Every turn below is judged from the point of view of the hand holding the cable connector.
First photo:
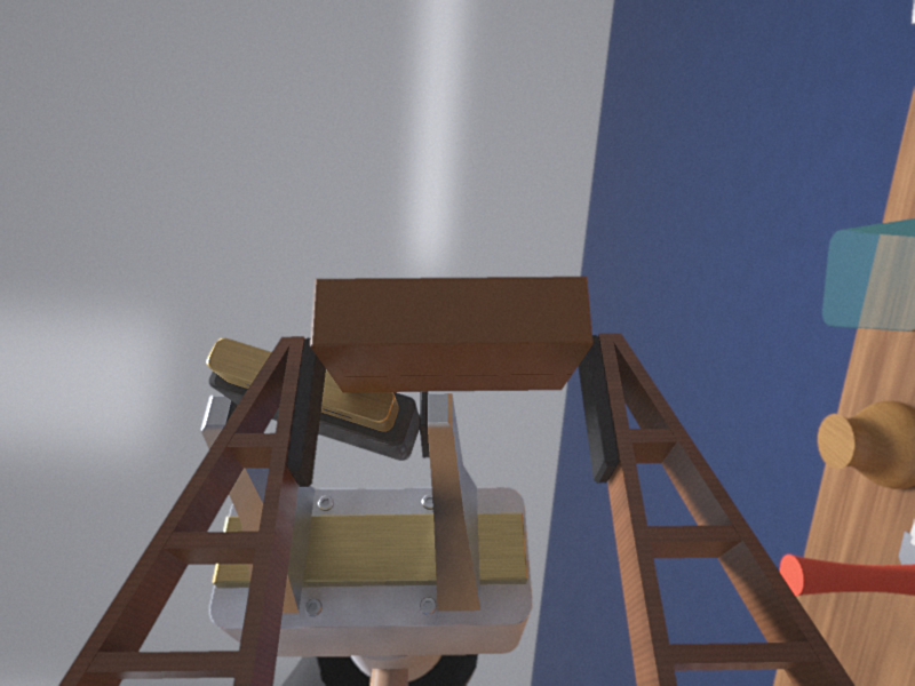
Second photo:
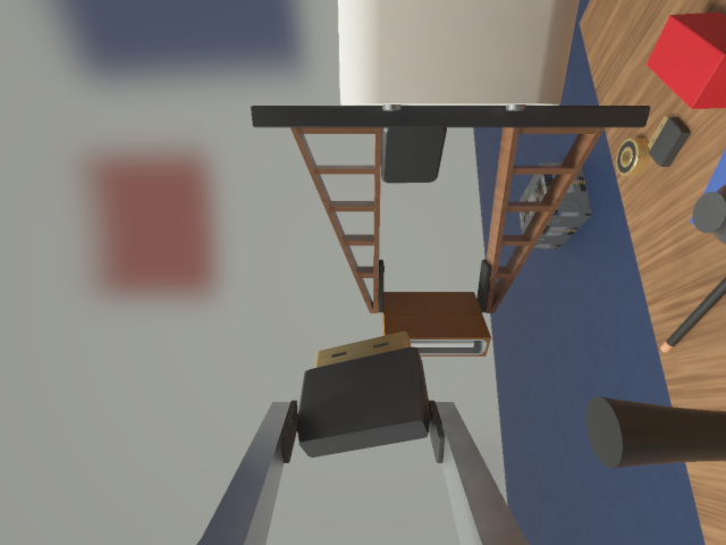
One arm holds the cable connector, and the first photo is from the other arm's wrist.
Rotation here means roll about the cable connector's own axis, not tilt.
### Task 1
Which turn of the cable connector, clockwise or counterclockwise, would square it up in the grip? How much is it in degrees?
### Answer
clockwise, 18°
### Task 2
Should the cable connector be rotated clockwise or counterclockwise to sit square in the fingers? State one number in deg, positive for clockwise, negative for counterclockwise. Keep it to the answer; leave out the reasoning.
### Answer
18
